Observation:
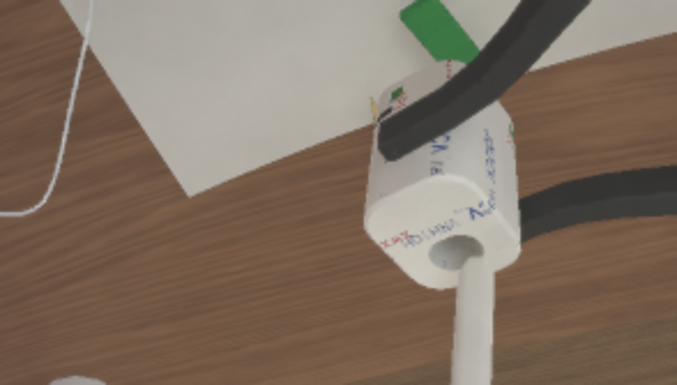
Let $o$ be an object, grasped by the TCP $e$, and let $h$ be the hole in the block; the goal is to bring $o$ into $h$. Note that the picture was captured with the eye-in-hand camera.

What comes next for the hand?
Swing the object's rear end 3 deg to the right, pivoting on its leading end. Roll it 23 deg anticlockwise, as seen from its rear end. Shift the object 4.8 mm to the left and 2.8 mm toward the viewer. Then push it straight in.

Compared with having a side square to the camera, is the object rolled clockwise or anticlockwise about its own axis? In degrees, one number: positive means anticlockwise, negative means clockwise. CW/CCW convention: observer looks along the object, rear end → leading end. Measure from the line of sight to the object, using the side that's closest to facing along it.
9
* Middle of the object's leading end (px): (476,262)
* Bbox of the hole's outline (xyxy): [428, 235, 484, 270]
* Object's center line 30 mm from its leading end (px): (471,365)

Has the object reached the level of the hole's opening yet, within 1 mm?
Yes
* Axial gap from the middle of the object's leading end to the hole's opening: 0.3 mm
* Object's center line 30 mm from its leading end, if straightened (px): (478,366)
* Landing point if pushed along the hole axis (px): (476,261)
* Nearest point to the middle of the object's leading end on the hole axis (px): (456,254)
